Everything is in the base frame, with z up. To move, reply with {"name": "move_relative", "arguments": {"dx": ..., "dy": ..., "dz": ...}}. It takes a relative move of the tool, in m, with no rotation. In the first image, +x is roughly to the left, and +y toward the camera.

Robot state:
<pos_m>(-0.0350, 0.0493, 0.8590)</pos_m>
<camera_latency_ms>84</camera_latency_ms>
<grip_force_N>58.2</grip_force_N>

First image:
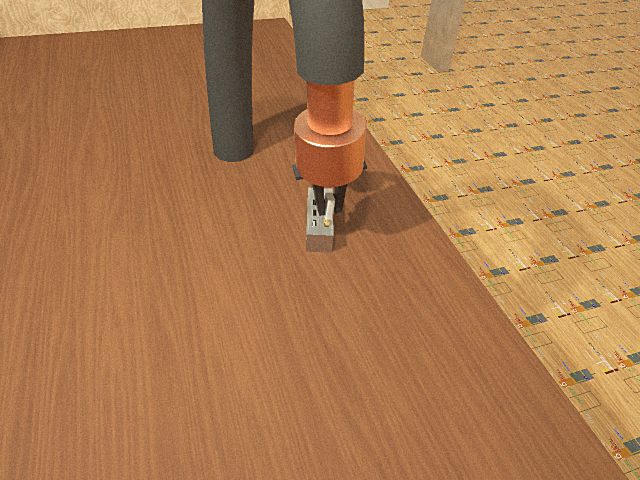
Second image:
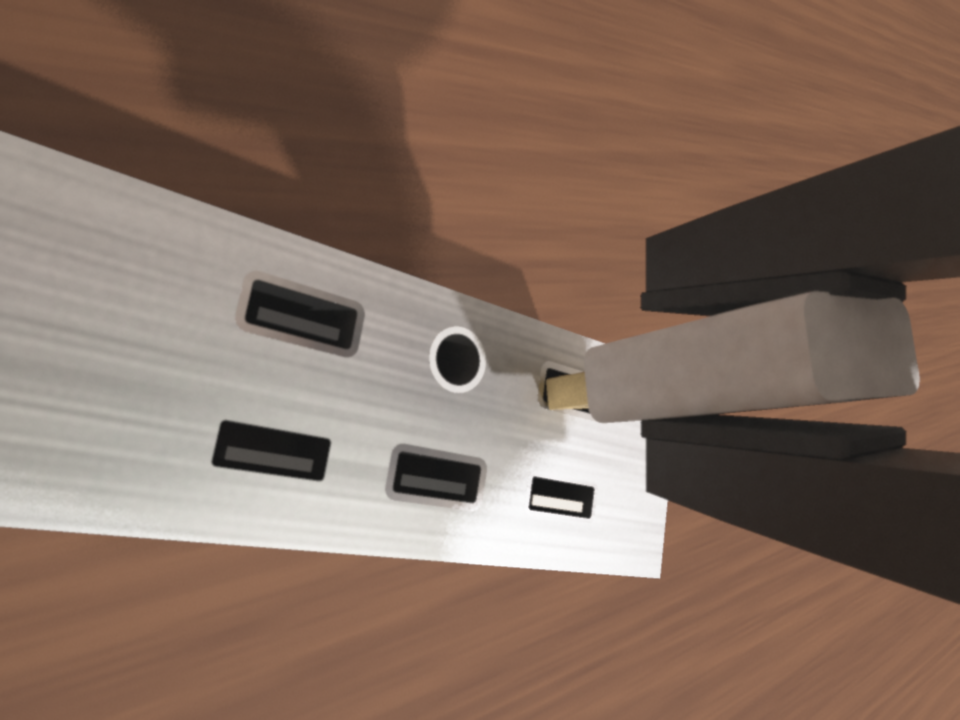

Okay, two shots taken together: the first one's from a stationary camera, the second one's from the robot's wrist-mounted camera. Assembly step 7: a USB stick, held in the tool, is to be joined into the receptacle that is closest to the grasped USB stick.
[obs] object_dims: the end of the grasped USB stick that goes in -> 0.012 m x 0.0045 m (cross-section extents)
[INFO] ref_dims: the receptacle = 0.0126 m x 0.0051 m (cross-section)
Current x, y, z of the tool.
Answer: (-0.0350, 0.0493, 0.8590)
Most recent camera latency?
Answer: 84 ms
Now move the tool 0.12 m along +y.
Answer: {"name": "move_relative", "arguments": {"dx": 0.0000, "dy": 0.1200, "dz": 0.0000}}
